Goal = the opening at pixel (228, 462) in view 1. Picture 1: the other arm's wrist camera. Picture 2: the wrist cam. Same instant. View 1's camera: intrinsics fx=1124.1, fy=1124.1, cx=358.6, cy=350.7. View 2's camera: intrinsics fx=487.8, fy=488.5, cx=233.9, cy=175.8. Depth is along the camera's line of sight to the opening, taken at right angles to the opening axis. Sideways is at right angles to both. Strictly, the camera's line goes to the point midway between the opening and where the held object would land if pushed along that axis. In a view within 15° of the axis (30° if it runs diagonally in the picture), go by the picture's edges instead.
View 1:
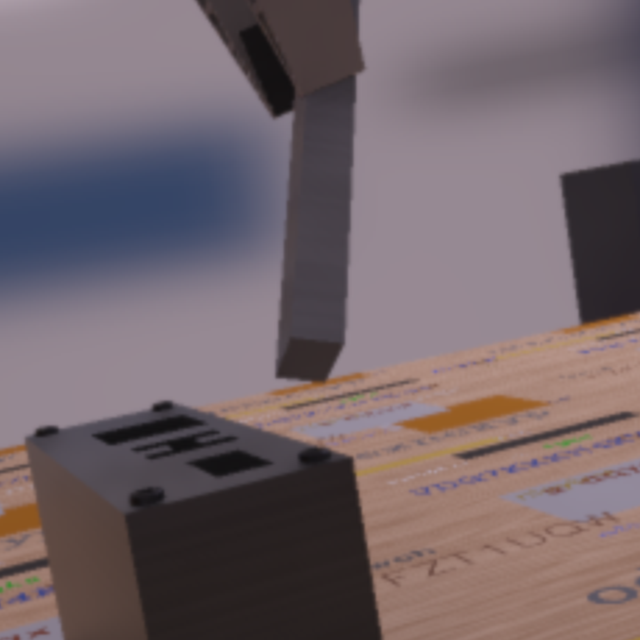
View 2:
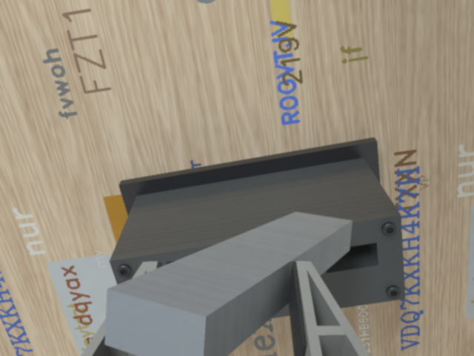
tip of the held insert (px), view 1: [308, 361]
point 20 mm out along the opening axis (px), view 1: [211, 364]
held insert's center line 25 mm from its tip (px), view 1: [314, 259]
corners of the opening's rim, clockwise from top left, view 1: [184, 462], [238, 449], [275, 463], [217, 477]
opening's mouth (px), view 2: [351, 258]
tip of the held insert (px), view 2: [321, 230]
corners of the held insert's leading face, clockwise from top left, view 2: [295, 211], [352, 220], [349, 250], [293, 240]
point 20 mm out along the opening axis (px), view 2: [362, 286]
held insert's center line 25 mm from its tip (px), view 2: [300, 243]
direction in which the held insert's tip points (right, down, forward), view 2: [0.45, -0.07, 0.89]
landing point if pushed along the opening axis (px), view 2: [315, 212]
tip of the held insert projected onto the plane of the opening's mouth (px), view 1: [320, 429]

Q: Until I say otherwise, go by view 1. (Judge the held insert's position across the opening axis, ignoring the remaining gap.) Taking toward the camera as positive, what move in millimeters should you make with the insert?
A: 20 mm

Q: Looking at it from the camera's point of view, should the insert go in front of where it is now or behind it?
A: front

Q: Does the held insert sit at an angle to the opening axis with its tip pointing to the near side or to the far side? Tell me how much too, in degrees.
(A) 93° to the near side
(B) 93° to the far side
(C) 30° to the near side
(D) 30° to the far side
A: C

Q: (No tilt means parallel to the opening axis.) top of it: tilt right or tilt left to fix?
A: left

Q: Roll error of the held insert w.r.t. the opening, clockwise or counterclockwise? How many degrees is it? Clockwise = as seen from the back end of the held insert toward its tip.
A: 10° clockwise

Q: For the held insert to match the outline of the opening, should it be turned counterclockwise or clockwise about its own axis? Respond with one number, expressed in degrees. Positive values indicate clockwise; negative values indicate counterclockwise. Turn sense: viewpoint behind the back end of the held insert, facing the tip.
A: -10

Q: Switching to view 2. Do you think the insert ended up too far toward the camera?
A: Yes
